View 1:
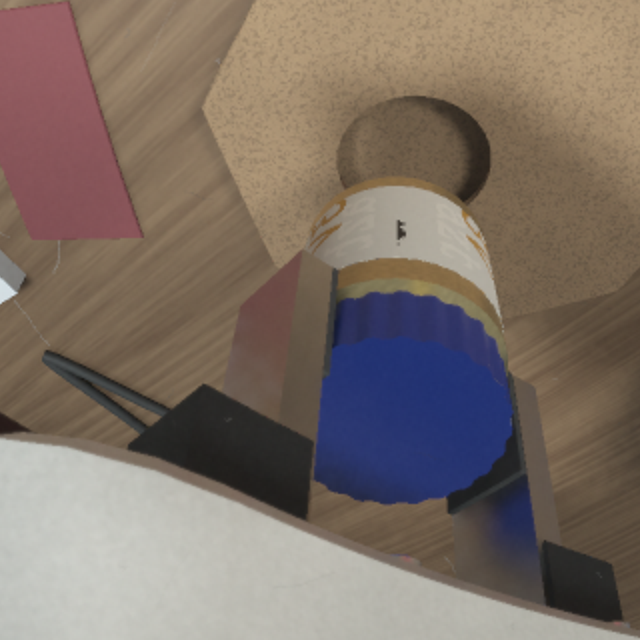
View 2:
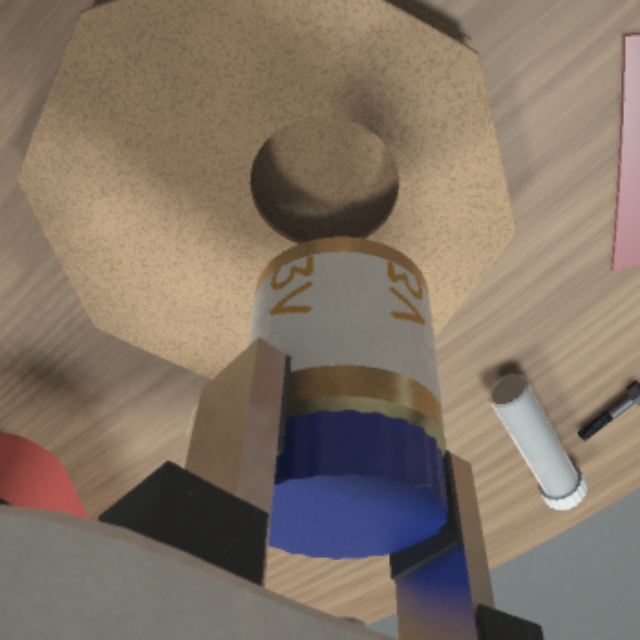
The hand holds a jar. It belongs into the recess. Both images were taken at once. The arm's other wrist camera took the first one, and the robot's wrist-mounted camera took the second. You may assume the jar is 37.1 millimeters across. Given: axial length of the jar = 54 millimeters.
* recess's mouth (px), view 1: (414, 163)
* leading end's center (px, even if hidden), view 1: (396, 253)
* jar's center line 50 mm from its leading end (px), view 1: (394, 412)
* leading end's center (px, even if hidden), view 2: (341, 293)
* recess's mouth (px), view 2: (324, 185)
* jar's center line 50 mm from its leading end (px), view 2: (342, 502)
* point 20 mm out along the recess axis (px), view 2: (322, 225)
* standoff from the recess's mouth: 40.5 mm
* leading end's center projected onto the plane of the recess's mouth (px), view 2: (342, 201)
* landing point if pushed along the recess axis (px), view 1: (396, 148)
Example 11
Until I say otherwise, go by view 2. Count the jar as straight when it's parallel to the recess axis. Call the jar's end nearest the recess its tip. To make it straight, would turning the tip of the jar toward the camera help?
No
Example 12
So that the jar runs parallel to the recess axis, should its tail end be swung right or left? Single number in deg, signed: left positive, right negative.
0.6
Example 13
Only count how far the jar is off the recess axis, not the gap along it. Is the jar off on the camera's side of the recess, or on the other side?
the other side
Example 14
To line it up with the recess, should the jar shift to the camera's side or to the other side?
the camera's side
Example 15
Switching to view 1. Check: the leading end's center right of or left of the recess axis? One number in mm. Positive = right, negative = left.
-4.4
